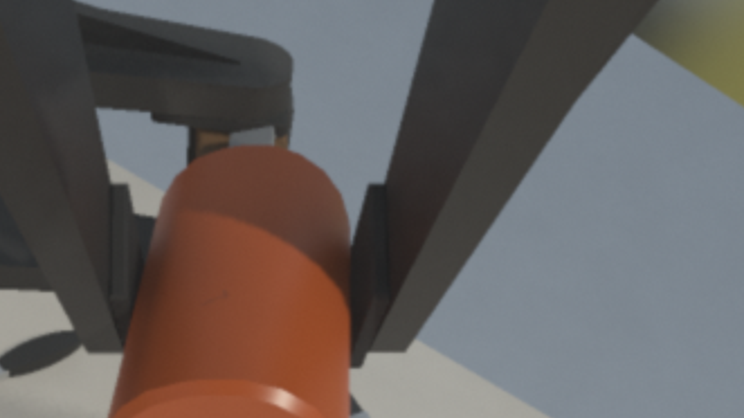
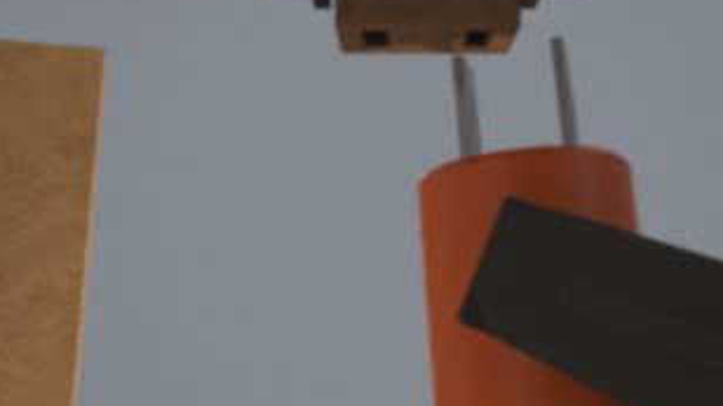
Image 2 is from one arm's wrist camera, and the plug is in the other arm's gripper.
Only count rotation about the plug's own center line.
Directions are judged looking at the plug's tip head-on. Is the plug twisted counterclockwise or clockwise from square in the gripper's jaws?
clockwise
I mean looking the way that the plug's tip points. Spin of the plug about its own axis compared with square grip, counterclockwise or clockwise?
counterclockwise
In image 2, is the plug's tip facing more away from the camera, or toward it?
away
